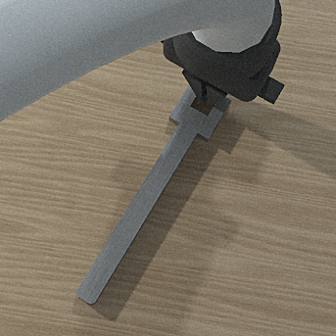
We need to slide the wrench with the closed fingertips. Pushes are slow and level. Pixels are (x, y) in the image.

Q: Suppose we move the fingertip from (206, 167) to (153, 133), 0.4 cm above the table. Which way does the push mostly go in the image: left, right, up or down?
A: left

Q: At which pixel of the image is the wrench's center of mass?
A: (155, 183)

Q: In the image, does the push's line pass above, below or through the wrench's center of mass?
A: Above it

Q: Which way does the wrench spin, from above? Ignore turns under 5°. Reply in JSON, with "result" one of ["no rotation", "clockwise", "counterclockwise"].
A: {"result": "counterclockwise"}
